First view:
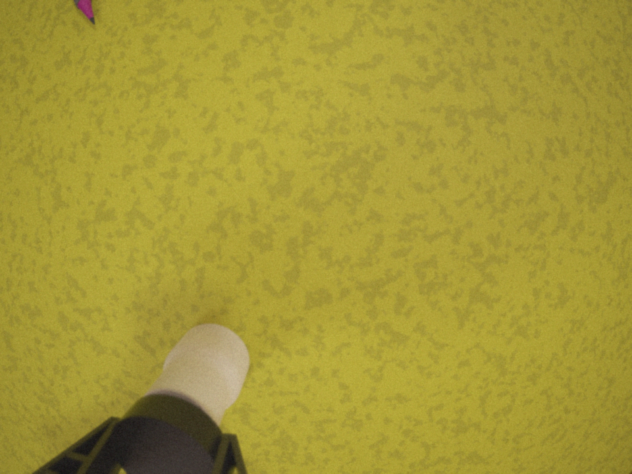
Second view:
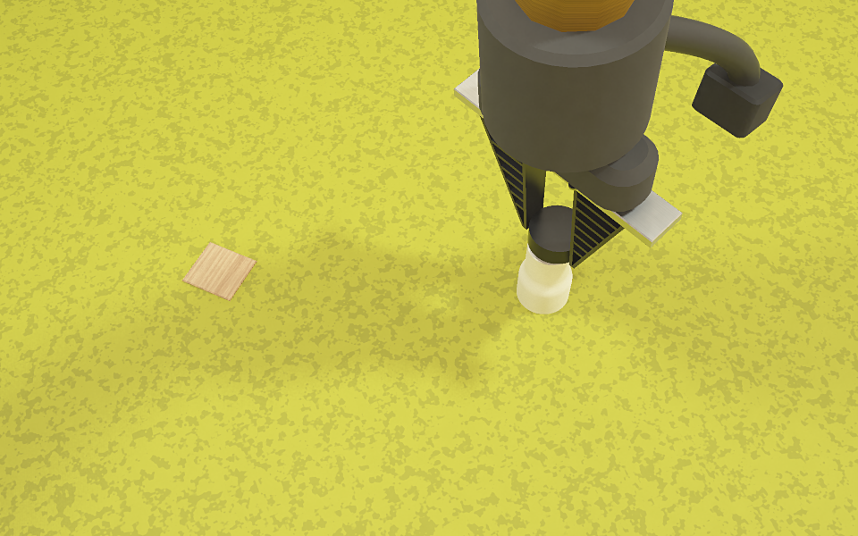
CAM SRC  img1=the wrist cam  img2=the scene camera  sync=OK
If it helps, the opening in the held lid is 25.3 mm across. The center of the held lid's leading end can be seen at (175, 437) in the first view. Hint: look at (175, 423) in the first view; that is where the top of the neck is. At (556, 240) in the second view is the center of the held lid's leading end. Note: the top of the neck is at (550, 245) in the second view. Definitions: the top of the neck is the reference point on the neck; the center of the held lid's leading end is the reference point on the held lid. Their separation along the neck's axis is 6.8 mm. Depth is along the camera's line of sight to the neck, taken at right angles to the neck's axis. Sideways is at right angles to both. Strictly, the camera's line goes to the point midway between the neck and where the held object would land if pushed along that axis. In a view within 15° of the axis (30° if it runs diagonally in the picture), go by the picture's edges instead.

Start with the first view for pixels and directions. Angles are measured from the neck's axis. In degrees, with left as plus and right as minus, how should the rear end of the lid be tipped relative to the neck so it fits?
-2°
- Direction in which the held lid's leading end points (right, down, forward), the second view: [0.03, 0.56, 0.83]
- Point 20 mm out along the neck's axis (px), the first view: (150, 467)
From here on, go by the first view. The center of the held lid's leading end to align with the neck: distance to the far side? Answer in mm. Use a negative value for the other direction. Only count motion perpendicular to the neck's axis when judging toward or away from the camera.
1.6
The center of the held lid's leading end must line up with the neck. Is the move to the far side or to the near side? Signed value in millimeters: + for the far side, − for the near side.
1.6
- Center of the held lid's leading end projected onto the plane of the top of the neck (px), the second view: (554, 248)
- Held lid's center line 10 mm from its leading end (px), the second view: (557, 229)
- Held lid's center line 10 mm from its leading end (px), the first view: (162, 460)
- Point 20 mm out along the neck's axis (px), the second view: (554, 223)
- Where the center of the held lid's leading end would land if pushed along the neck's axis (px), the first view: (183, 424)
